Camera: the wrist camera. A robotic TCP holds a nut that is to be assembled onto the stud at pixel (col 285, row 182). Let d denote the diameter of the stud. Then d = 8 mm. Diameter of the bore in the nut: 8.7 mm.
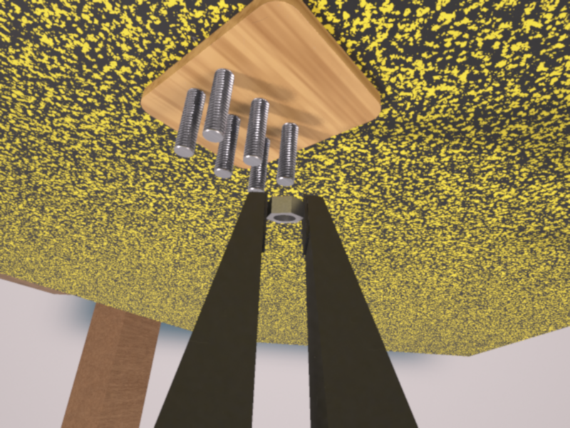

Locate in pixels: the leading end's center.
x=285, y=201

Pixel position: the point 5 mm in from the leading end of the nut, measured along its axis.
x=284, y=213

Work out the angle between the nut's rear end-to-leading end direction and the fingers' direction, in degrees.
28.2°

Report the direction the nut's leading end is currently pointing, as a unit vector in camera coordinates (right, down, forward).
[0.04, -0.95, 0.31]

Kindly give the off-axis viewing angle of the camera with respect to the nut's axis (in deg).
70.2°

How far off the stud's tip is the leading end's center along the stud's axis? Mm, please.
14.9 mm

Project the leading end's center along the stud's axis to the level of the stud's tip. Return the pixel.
x=288, y=168

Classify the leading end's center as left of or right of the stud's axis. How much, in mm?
Right, 0.7 mm

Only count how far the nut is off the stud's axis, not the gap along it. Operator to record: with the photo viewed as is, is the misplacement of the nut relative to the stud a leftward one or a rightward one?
Rightward

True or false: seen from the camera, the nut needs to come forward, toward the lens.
False

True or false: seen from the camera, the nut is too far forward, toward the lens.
True

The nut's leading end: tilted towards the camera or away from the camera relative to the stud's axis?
Towards
